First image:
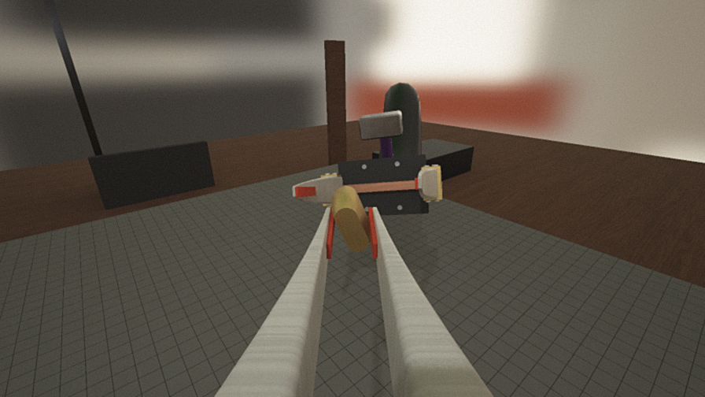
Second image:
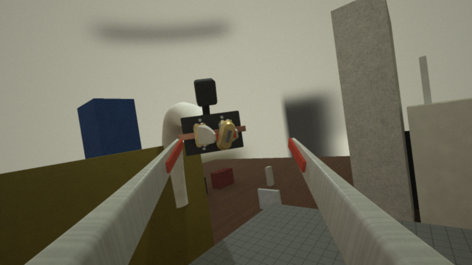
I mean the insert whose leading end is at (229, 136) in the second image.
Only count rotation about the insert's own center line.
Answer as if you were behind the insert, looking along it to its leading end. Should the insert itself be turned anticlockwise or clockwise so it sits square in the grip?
clockwise
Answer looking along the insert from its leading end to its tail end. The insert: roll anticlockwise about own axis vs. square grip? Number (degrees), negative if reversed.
-23
